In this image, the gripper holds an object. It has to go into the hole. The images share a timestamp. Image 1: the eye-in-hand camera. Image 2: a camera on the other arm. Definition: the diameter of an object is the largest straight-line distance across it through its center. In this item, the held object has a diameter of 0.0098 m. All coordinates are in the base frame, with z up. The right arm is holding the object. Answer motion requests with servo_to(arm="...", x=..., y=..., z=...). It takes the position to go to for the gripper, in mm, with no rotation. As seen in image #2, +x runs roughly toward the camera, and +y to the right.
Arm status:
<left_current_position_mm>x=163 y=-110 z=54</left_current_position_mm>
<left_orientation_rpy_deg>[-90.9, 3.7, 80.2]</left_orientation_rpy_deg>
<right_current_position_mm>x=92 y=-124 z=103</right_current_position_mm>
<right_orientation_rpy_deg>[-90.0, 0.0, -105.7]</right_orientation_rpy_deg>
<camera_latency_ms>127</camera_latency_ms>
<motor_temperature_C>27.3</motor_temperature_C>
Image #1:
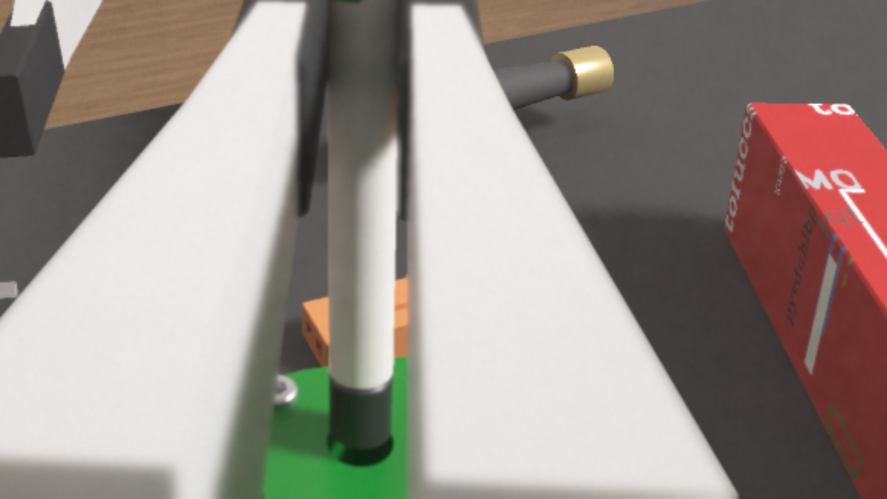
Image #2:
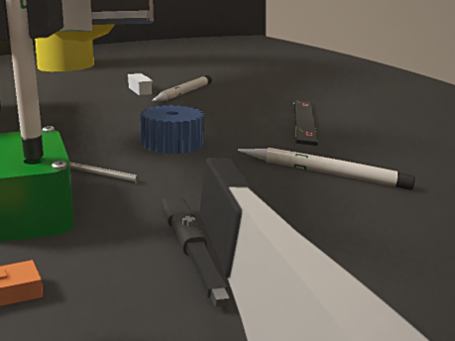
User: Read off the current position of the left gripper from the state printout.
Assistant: x=163 y=-110 z=54
